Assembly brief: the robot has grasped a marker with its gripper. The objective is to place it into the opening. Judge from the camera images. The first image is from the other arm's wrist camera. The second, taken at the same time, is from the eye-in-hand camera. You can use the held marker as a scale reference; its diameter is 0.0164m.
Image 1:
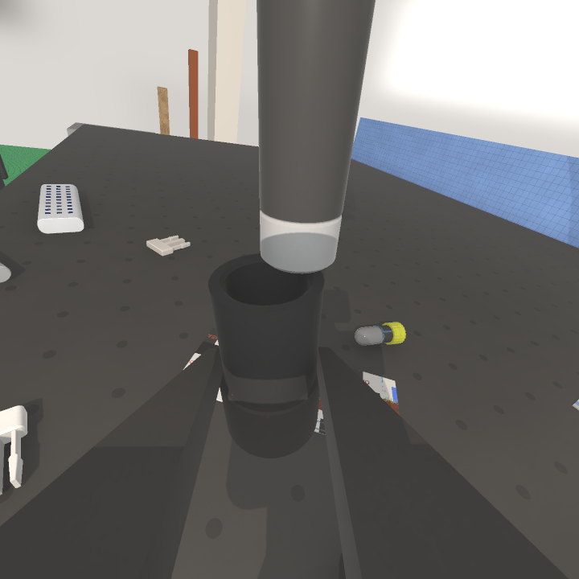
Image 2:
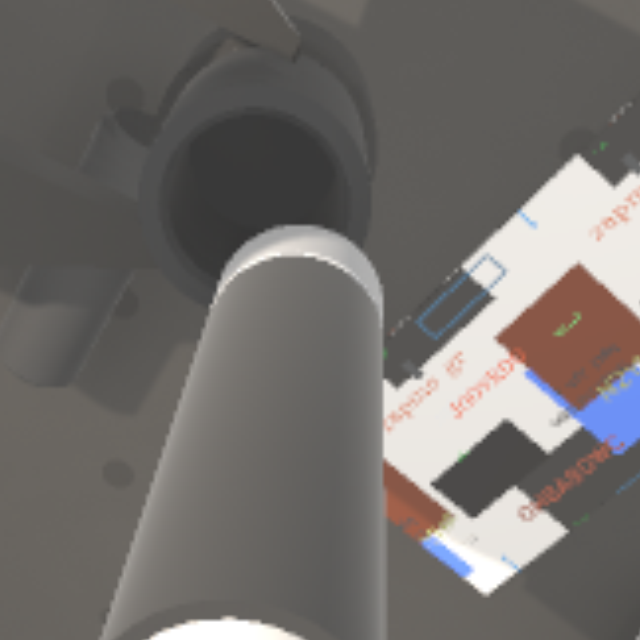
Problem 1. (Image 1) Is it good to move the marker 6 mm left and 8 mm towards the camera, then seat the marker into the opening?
No. Tilt the marker's rear end 2° left, pivoting on its leading end. Then make that move, and push it straight in.
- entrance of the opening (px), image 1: [266, 277]
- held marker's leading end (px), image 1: [297, 256]
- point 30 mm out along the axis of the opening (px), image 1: [259, 90]
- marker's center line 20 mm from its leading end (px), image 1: [304, 158]
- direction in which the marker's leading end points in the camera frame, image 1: [-0.03, 0.82, 0.57]
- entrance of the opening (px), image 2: [254, 206]
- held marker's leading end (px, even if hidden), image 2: [300, 304]
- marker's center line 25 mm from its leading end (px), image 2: [284, 400]
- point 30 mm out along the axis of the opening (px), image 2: [237, 299]
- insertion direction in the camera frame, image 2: [0.06, -0.46, 0.89]
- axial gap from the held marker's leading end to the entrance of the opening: 0 mm
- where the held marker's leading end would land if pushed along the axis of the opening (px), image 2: [300, 302]
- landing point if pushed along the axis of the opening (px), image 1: [297, 258]
